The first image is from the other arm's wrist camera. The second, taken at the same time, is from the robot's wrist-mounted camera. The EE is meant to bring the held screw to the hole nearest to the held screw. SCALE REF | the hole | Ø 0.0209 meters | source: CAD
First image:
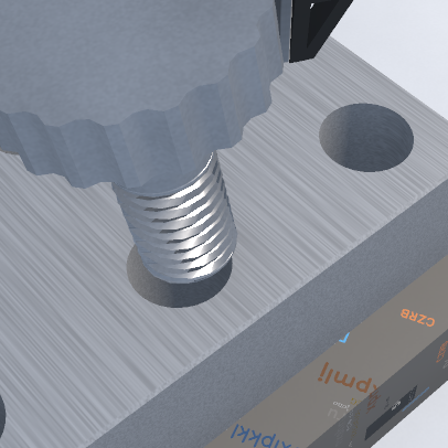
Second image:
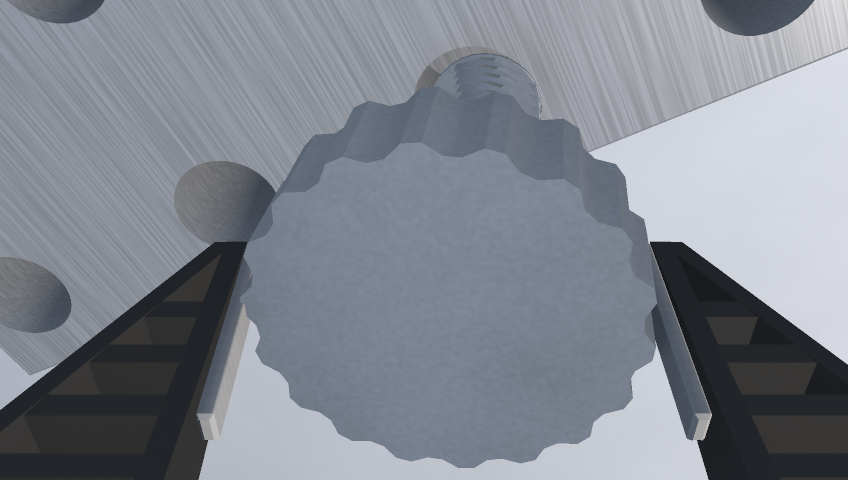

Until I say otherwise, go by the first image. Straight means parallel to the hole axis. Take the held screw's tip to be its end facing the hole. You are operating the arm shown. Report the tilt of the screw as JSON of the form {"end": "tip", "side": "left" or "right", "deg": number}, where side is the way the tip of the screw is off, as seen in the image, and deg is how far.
{"end": "tip", "side": "right", "deg": 8}

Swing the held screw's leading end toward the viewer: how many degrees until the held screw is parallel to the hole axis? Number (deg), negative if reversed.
+1

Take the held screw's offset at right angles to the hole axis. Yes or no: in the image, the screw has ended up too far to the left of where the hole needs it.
No

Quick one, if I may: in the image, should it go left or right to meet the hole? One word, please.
left

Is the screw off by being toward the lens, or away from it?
Away from the lens, 1.7 mm.
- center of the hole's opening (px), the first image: (179, 264)
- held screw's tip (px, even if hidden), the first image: (188, 244)
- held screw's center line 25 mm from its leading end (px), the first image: (162, 161)
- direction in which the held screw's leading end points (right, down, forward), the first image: [0.11, 0.59, 0.80]
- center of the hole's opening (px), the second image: (471, 101)
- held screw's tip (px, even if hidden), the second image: (486, 103)
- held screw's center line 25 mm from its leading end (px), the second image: (472, 174)
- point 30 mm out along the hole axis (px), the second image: (479, 188)
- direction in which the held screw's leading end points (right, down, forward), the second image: [0.14, -0.57, 0.81]
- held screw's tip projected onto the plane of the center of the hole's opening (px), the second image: (484, 94)
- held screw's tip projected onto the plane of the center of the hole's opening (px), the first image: (189, 256)
